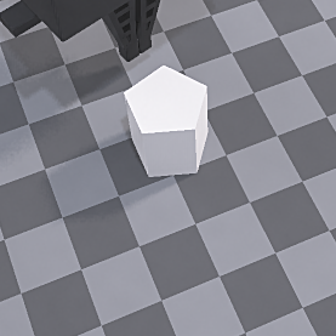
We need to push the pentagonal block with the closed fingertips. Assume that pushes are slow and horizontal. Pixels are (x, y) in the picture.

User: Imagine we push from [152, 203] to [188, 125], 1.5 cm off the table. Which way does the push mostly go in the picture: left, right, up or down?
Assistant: up

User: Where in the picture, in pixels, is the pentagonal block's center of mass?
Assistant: [168, 124]

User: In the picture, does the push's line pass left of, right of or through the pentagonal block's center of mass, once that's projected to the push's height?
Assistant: Right of it

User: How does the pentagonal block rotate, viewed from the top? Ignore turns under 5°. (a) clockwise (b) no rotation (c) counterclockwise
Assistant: c
